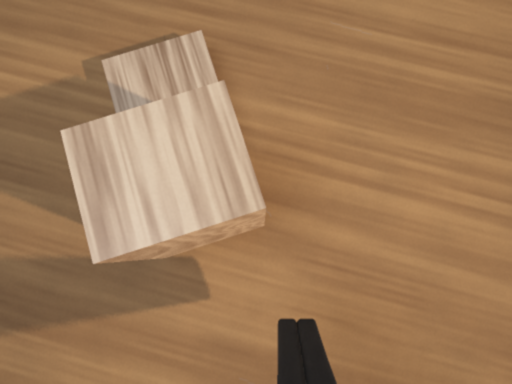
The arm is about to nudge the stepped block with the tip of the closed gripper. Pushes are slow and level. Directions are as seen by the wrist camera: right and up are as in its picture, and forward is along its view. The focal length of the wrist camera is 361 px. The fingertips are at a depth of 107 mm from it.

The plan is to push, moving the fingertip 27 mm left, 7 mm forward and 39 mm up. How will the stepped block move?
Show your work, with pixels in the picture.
The push goes from [295, 336] to [207, 203].
In the picture, it goes mostly up.
The center of mass is at [183, 166]. Projected to the push's height, it's at [176, 159].
The push's line passes through the center of mass.
Pushing up, through the center of mass, slides it with almost no turn.
Answer: It slides along with almost no turn.

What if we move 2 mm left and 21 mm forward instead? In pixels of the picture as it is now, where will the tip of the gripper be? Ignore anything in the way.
[284, 312]

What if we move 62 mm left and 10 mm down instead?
[86, 372]
